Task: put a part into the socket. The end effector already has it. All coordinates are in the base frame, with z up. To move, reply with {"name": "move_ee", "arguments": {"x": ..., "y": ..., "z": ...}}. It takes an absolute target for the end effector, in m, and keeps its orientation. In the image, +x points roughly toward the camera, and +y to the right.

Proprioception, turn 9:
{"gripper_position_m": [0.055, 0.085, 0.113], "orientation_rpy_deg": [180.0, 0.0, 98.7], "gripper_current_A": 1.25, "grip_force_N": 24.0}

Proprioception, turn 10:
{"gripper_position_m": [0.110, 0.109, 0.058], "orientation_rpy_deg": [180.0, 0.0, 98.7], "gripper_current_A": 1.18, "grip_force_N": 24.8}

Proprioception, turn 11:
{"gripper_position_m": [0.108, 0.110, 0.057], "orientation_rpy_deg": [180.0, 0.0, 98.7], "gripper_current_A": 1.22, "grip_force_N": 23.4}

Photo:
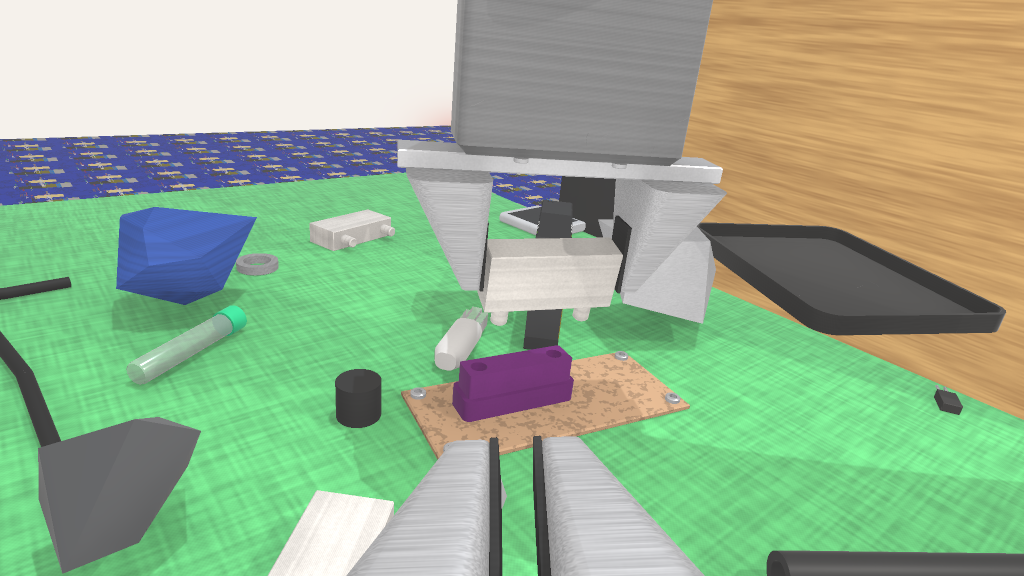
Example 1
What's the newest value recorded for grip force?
23.4 N
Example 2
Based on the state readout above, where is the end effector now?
[0.108, 0.110, 0.057]
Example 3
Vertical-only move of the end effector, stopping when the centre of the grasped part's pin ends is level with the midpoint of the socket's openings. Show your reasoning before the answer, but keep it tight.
Now at [0.108, 0.110, 0.057]
Move by [0.000, 0.000, -0.018]
x: 0.108 + 0.000 = 0.108
y: 0.110 + 0.000 = 0.110
z: 0.057 - 0.018 = 0.039
Answer: {"name": "move_ee", "arguments": {"x": 0.108, "y": 0.110, "z": 0.039}}
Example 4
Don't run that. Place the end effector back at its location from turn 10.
{"name": "move_ee", "arguments": {"x": 0.110, "y": 0.109, "z": 0.058}}
